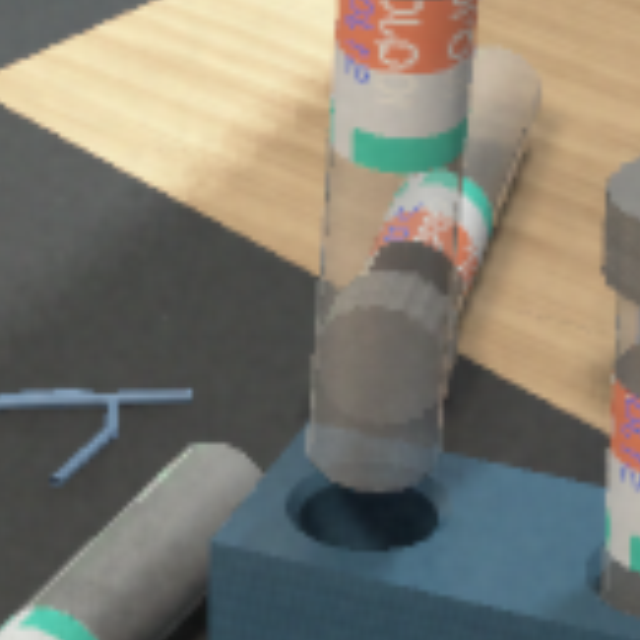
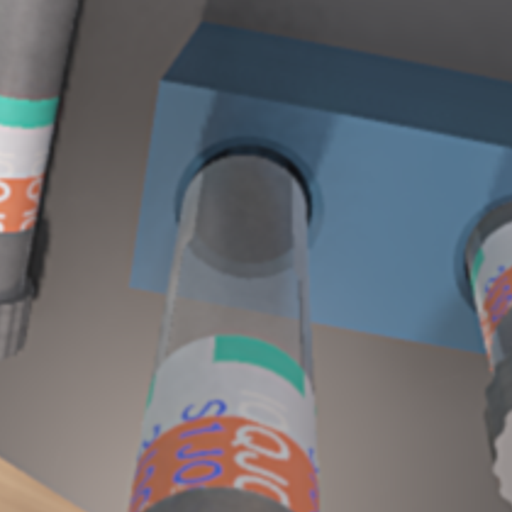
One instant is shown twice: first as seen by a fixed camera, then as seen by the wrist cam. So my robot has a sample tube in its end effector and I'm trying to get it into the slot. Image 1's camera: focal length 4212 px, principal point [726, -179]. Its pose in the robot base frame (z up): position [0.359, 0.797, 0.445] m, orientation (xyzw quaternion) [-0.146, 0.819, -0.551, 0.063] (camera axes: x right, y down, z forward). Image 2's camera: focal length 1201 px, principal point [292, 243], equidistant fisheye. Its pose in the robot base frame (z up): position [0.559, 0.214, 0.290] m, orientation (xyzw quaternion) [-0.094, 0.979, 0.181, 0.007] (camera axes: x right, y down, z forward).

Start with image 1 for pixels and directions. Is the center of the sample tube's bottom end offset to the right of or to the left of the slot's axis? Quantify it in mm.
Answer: Right, 0.4 mm
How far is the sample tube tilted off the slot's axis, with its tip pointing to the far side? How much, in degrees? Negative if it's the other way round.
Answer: 5
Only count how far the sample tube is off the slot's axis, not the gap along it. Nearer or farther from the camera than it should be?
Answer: farther
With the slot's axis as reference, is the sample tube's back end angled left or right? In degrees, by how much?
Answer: Right, 2°
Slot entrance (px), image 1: [369, 505]
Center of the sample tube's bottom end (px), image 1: [373, 456]
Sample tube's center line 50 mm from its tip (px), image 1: [394, 181]
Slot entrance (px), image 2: [248, 208]
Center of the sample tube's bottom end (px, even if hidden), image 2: [244, 210]
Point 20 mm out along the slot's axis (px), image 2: [238, 251]
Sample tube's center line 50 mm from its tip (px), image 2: [233, 373]
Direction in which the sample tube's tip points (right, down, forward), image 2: [-0.01, -0.43, 0.90]
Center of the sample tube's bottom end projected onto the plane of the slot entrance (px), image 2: [248, 196]
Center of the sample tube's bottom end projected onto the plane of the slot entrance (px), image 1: [371, 498]
